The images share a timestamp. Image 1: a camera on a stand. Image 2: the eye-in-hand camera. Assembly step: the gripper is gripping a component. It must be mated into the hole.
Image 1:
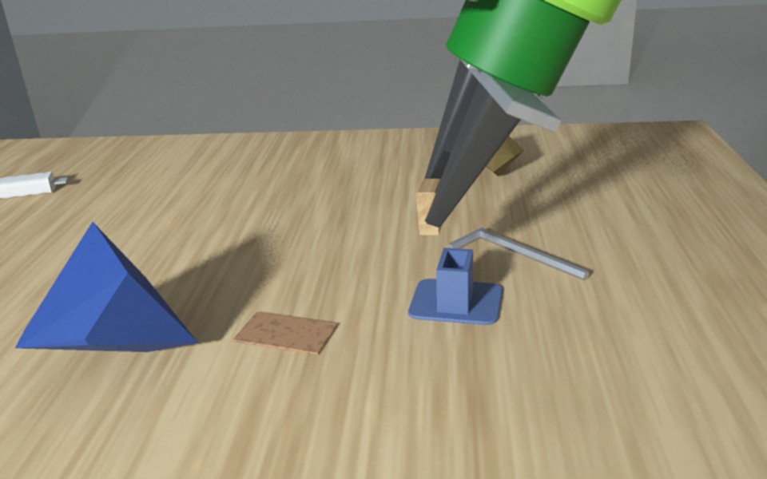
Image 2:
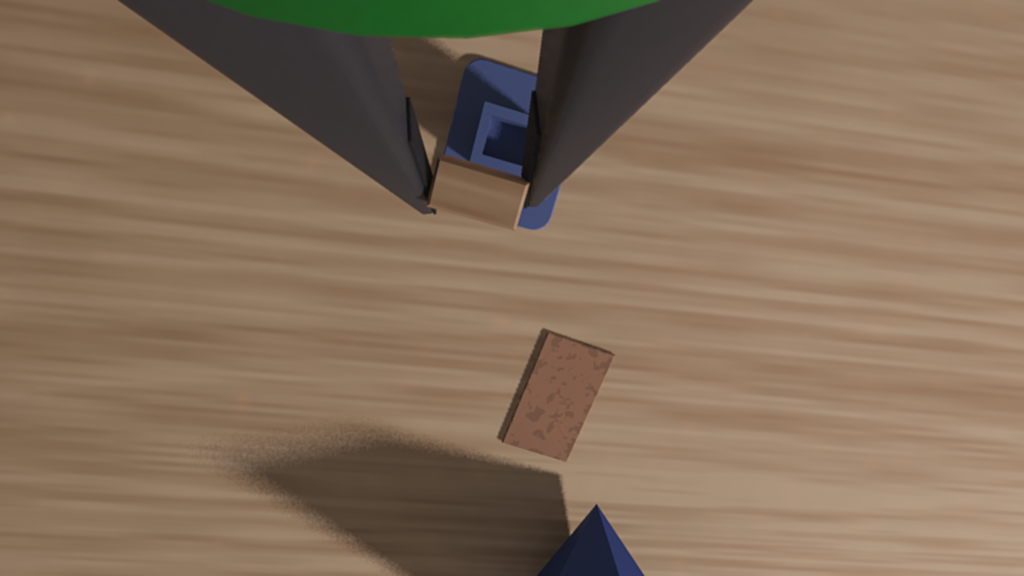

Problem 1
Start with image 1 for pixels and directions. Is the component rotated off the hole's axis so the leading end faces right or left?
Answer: right
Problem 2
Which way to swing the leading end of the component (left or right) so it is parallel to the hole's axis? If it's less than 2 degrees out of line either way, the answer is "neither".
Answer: left
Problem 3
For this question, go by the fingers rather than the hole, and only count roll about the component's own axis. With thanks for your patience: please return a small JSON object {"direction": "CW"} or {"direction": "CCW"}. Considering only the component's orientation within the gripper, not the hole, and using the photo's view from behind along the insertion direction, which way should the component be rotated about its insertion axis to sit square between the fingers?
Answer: {"direction": "CCW"}
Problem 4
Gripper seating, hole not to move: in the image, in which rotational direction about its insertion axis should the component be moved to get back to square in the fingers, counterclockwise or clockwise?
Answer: Counterclockwise
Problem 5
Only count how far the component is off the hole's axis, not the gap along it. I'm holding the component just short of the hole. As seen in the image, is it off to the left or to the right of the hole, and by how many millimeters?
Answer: To the left, 11.9 mm
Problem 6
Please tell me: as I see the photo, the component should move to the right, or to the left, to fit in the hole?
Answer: To the right
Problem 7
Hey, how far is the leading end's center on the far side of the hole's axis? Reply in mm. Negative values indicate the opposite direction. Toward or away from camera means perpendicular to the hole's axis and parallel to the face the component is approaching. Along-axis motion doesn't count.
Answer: 10.4
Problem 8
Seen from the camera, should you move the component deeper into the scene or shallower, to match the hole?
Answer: Shallower
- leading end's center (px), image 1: [432, 228]
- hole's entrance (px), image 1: [455, 259]
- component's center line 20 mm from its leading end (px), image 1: [429, 193]
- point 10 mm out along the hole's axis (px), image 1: [455, 242]
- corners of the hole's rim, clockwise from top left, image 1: [447, 250], [467, 251], [462, 269], [442, 267]
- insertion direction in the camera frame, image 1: [0.05, 0.89, 0.46]
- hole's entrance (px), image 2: [521, 145]
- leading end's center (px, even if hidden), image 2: [479, 185]
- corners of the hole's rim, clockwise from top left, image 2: [492, 114], [560, 135], [548, 174], [481, 154]
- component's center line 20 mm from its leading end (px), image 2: [478, 192]
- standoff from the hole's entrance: 13.7 mm
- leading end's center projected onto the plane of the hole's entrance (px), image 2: [479, 184]
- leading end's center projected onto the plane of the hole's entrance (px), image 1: [432, 250]
